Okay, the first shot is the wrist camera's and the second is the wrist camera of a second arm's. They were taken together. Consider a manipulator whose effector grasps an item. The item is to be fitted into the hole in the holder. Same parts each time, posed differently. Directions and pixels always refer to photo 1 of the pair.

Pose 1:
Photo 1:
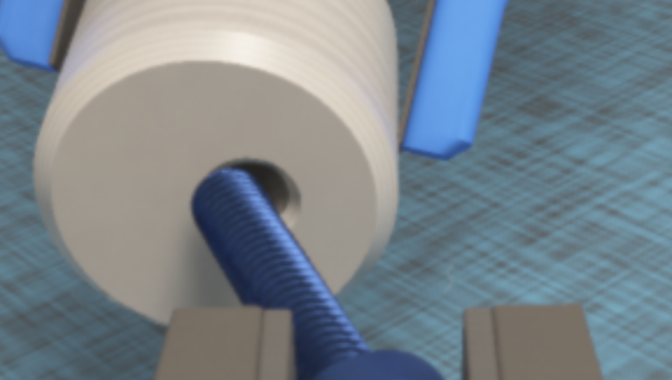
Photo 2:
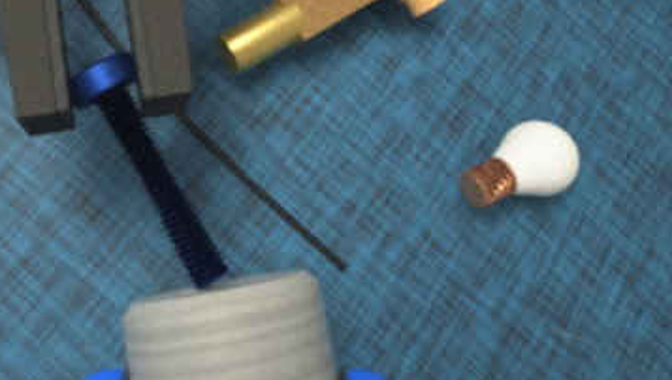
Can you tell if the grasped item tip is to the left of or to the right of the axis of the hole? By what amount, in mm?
2.6 mm left
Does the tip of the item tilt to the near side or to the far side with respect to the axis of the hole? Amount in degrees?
9° to the far side
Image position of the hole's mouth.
(250, 201)
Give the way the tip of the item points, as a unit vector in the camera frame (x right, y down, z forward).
[-0.35, -0.50, 0.79]
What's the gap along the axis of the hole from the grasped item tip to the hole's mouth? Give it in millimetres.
1.5 mm

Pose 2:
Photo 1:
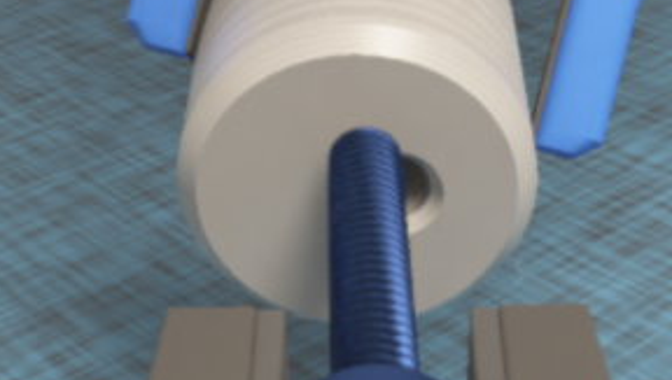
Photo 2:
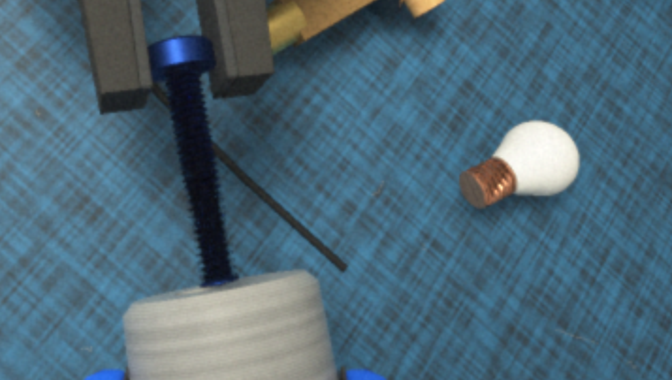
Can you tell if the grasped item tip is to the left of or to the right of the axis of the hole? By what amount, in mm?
3.0 mm left
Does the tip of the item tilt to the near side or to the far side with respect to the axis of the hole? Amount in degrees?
0°
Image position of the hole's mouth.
(393, 195)
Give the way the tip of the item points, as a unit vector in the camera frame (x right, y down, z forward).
[-0.03, -0.62, 0.78]
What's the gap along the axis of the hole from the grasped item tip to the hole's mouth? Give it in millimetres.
0.7 mm

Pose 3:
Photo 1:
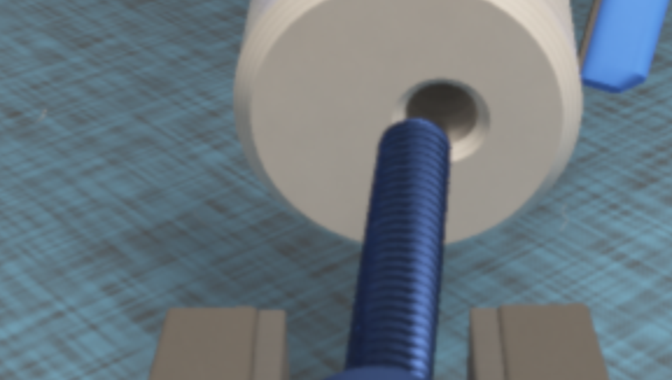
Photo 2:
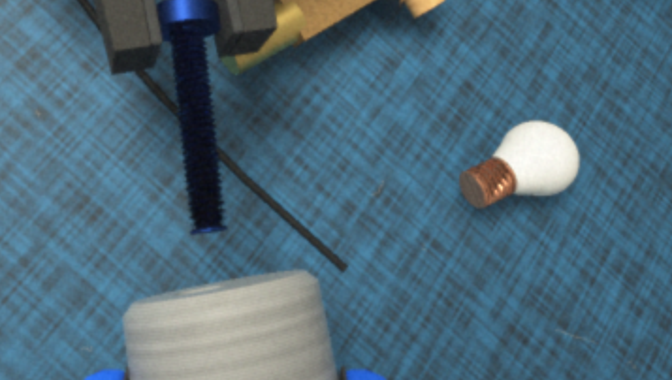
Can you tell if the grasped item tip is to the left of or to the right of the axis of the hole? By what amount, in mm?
2.8 mm left
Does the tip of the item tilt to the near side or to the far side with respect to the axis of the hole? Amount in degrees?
1° to the near side
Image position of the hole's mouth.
(441, 121)
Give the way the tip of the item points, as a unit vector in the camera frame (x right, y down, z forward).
[0.09, -0.64, 0.76]
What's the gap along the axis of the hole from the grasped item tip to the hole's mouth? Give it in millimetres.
10.4 mm

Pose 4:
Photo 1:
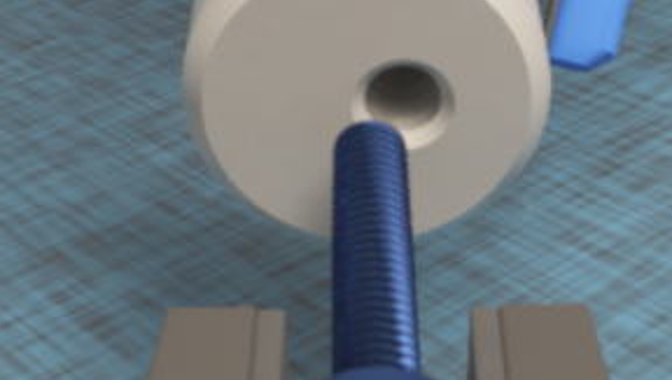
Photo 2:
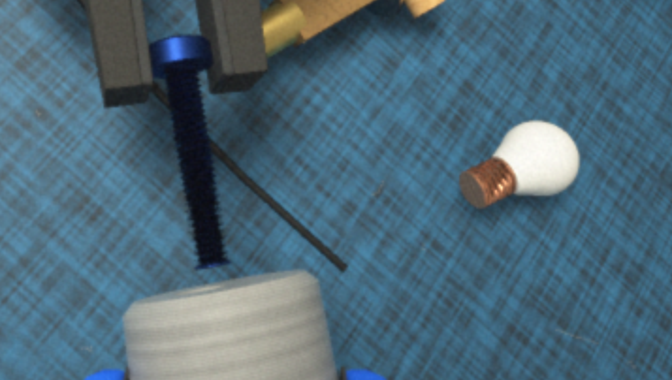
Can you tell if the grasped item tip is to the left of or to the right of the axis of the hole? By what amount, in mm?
3.7 mm left
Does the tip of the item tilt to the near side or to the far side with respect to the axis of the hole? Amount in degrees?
1° to the near side
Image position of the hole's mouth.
(403, 105)
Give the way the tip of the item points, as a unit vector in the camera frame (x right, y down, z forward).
[-0.02, -0.64, 0.77]
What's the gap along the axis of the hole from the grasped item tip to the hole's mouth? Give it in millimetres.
3.7 mm

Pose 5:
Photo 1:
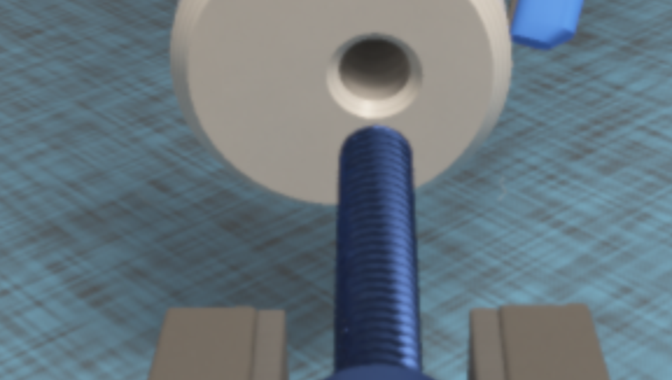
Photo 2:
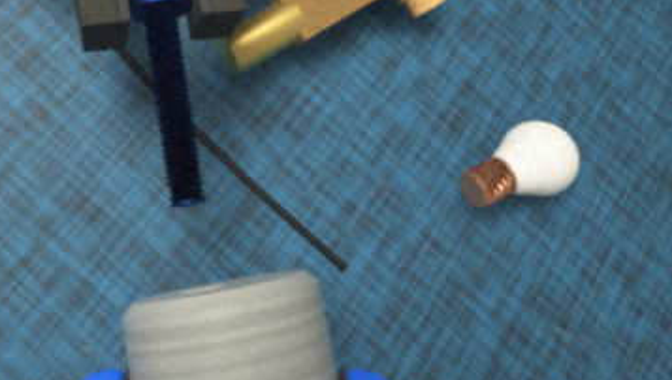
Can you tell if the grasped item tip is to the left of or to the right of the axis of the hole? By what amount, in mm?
0.0 mm
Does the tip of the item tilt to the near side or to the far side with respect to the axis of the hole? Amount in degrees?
0°
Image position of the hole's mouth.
(374, 76)
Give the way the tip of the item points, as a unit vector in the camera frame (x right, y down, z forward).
[0.00, -0.63, 0.78]
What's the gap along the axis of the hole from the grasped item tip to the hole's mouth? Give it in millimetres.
16.5 mm

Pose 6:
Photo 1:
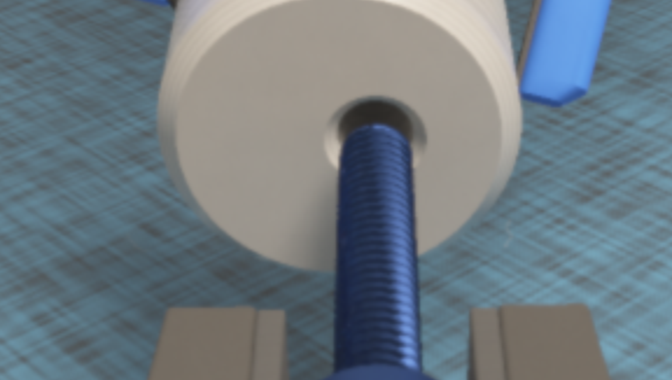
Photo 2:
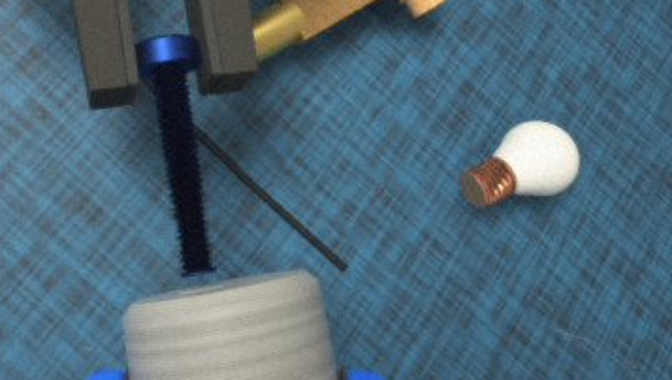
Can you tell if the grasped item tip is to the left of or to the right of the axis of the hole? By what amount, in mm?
0.0 mm
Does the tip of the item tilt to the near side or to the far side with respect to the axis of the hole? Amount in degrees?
0°
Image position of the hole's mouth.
(375, 140)
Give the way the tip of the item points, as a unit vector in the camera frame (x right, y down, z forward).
[0.00, -0.63, 0.78]
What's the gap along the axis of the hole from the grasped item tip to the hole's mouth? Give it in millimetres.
2.9 mm
